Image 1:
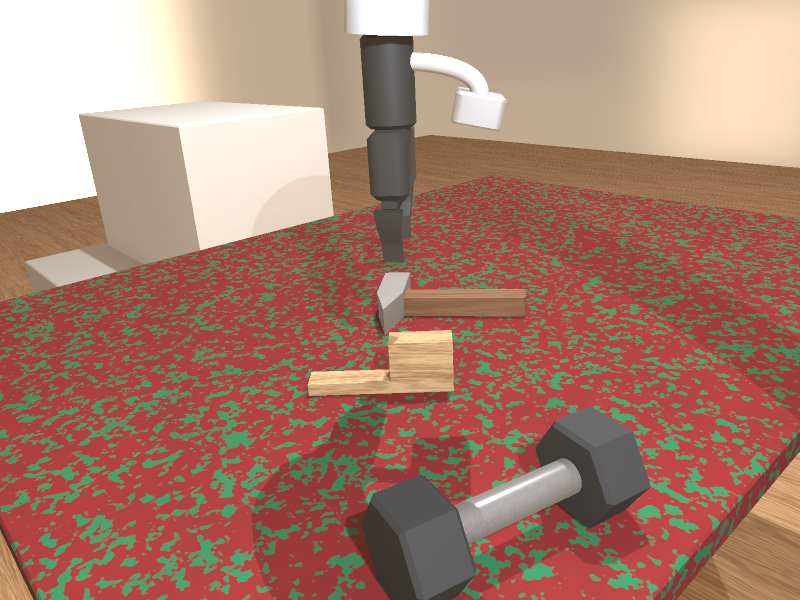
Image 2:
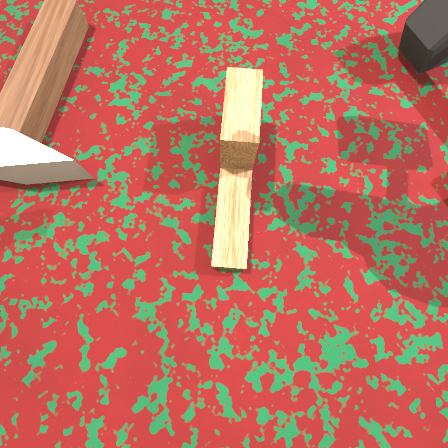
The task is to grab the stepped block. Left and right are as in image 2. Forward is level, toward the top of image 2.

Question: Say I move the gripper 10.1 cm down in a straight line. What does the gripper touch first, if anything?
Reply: Nothing
